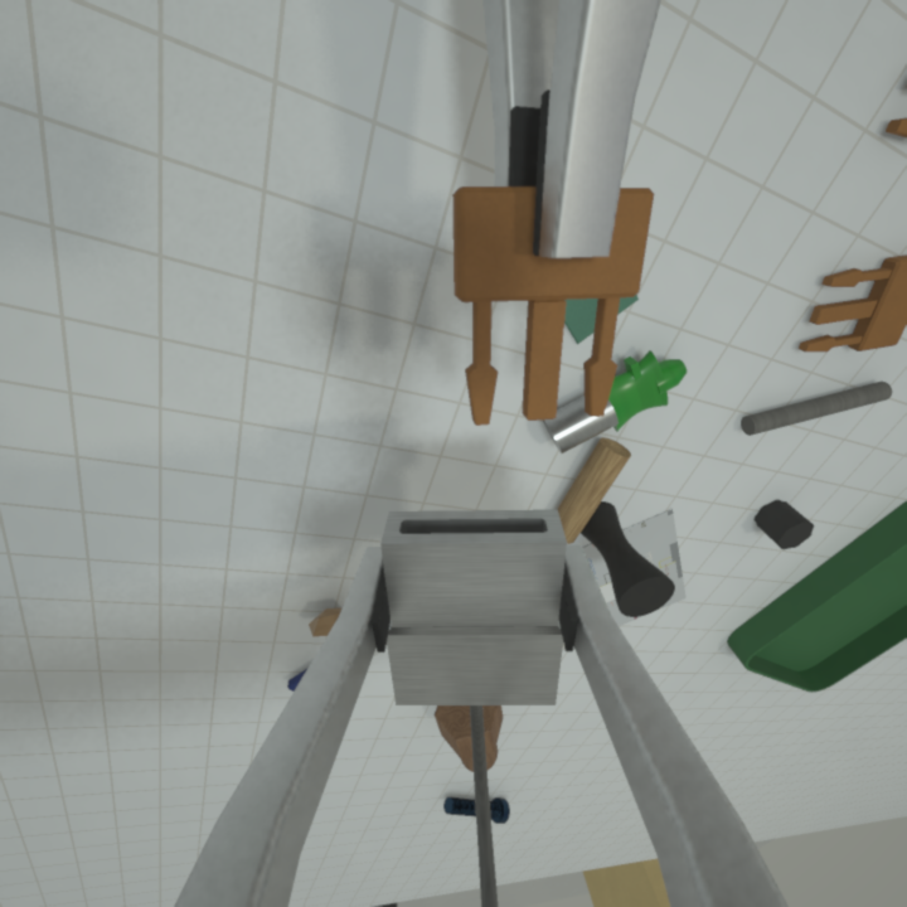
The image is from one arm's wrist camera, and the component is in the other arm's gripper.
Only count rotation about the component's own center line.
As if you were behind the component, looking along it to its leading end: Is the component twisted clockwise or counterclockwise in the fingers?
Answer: Clockwise
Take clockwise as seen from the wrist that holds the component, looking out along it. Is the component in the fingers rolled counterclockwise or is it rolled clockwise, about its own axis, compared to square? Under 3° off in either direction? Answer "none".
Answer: Clockwise
